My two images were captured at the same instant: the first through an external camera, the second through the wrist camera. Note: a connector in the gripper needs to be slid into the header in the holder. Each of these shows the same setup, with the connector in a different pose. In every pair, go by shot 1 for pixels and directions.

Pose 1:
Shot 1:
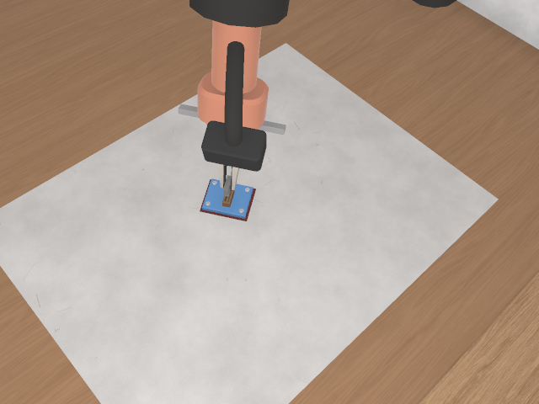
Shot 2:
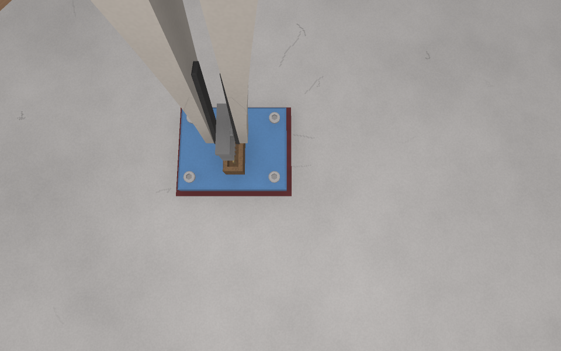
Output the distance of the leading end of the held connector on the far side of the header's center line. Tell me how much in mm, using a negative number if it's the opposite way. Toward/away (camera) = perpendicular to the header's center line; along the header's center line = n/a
0.0

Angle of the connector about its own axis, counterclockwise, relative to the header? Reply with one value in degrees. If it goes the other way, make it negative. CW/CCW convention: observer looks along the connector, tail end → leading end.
0

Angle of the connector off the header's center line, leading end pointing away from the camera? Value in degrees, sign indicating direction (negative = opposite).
0

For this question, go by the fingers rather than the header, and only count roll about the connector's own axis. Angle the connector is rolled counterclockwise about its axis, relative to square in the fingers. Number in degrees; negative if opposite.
0
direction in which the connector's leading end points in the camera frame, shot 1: [-0.03, 0.48, 0.88]

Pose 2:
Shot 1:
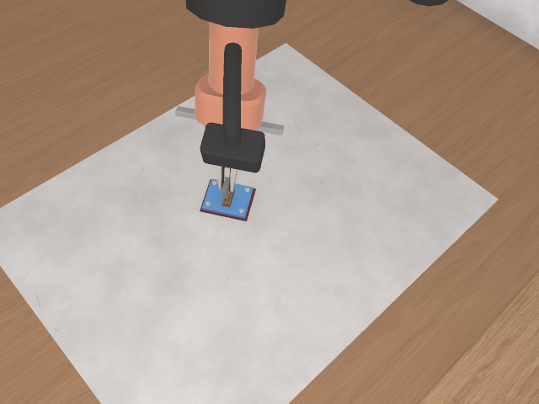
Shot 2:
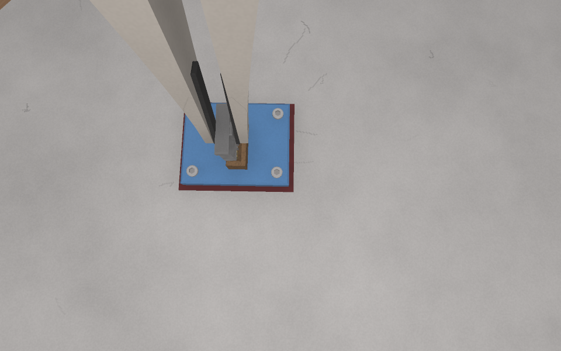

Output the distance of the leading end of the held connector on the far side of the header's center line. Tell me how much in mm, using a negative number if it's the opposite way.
-2.3

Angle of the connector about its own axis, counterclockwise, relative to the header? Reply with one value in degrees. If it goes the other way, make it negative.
1

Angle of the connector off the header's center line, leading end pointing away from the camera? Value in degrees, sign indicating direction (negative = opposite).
-2

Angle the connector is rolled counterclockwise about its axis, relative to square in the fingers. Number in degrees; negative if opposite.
0
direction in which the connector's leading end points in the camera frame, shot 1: [0.05, 0.50, 0.86]
